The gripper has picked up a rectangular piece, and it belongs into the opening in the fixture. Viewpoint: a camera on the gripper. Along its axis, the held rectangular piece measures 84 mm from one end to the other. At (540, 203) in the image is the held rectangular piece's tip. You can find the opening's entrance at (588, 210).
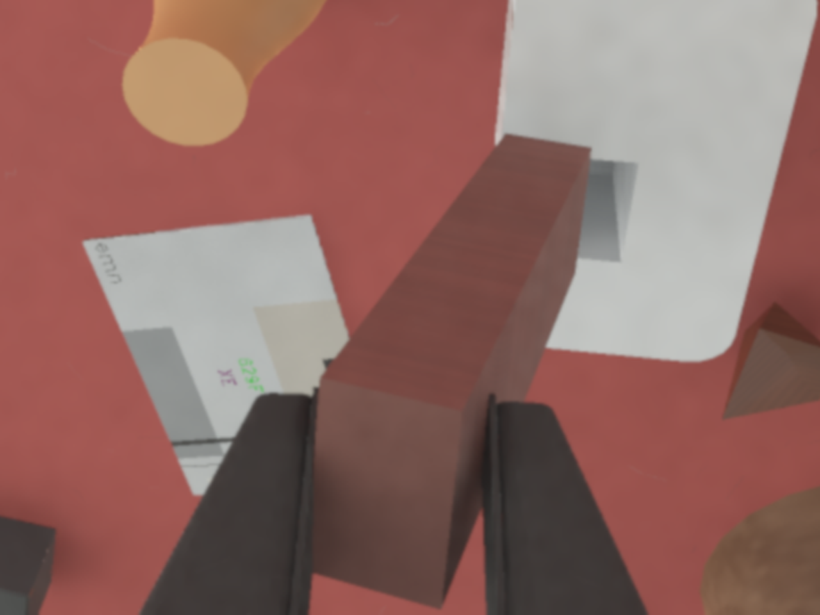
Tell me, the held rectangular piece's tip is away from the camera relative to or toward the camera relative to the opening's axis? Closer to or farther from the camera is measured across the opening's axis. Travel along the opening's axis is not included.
toward

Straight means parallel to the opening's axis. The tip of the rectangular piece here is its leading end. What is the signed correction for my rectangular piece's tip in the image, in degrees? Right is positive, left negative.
-10°

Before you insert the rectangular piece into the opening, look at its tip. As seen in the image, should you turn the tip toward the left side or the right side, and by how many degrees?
The left side, 10 degrees

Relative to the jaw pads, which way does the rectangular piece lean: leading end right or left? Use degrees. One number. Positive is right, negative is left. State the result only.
16

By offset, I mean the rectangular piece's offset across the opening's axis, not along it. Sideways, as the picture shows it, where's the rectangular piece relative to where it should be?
Too far left

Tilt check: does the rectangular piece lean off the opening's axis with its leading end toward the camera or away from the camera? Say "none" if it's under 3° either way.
away

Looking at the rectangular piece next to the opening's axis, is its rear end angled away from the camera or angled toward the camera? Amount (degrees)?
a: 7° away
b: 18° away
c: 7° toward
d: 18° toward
d

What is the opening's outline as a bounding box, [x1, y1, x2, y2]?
[540, 155, 638, 262]

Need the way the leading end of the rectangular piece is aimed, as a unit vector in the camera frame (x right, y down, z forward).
[0.31, -0.23, 0.92]

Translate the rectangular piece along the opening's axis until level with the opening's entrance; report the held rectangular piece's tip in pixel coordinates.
(540, 154)

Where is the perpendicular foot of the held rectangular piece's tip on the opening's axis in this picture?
(591, 261)
